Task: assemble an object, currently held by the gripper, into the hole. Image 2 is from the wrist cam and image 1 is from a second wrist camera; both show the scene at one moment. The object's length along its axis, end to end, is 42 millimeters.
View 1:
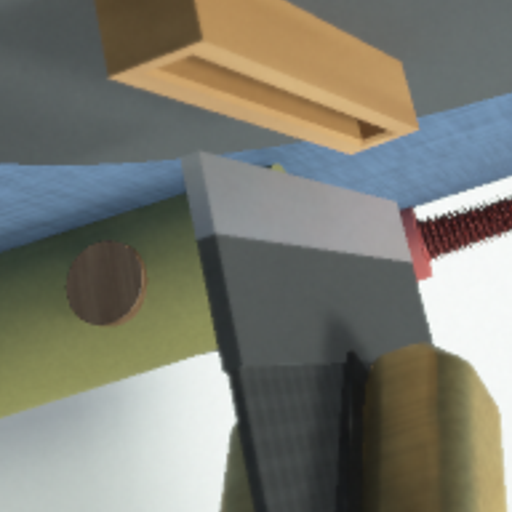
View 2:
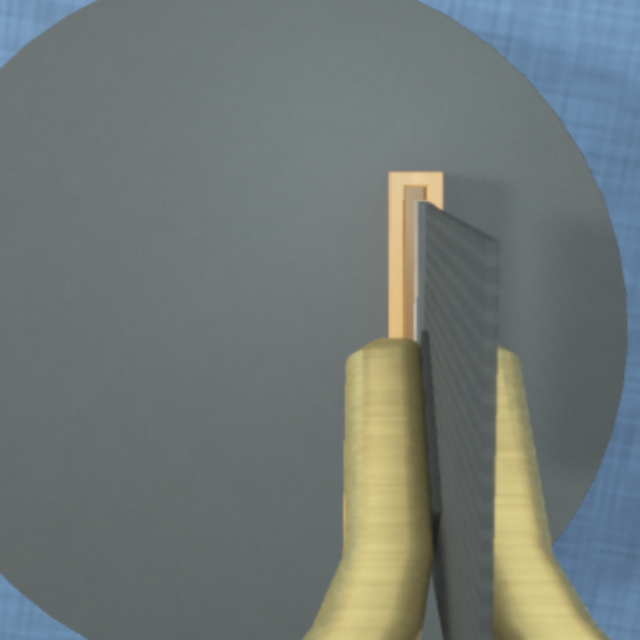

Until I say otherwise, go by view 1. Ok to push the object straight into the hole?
Yes. It's lined up and straight, so push it straight in.
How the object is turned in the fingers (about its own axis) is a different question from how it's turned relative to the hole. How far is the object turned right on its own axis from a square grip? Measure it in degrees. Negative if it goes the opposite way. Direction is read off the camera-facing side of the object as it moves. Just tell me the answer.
0
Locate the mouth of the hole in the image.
(290, 108)
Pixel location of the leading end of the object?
(305, 183)
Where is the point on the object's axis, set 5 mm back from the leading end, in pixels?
(326, 271)
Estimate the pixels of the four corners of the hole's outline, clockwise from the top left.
(151, 72), (190, 57), (391, 134), (363, 144)
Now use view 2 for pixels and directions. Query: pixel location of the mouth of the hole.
(415, 329)
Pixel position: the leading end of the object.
(418, 343)
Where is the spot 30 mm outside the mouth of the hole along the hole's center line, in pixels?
(447, 419)
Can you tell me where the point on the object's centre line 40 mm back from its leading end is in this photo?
(480, 523)
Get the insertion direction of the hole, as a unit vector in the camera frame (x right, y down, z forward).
[0.00, -0.10, 0.99]
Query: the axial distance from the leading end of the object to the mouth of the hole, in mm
4.6 mm
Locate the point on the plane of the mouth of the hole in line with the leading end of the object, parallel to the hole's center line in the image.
(415, 333)
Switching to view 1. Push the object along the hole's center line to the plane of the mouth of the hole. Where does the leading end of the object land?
(287, 107)
